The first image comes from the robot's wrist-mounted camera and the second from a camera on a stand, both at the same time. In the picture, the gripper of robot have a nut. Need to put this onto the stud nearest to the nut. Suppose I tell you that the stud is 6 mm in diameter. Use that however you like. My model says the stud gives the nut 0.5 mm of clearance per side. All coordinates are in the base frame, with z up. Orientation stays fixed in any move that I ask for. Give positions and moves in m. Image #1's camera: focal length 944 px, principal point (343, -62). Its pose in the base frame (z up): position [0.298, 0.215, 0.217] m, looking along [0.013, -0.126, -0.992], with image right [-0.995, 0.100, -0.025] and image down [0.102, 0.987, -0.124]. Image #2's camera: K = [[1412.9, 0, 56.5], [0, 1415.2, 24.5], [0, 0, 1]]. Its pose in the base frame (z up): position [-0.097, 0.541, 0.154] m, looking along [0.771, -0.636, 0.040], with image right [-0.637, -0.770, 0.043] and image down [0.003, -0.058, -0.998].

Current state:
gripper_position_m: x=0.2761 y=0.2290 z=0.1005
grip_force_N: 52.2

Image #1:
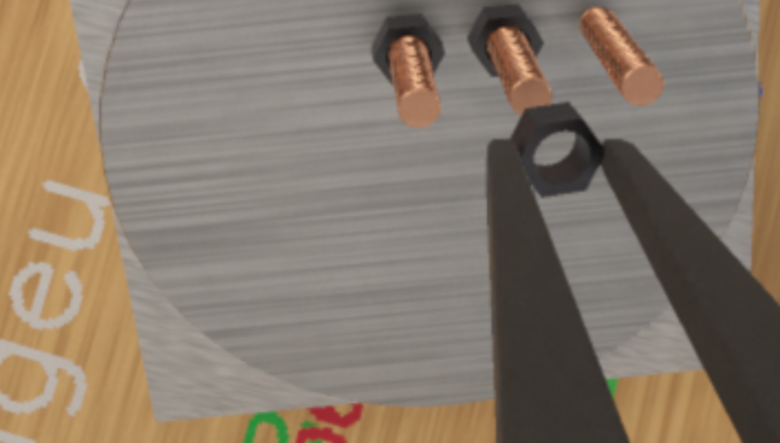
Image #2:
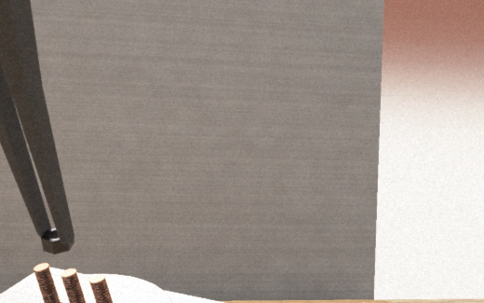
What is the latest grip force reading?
52.2 N

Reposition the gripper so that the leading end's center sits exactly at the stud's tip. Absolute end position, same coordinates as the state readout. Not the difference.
x=0.2761 y=0.2243 z=0.0917
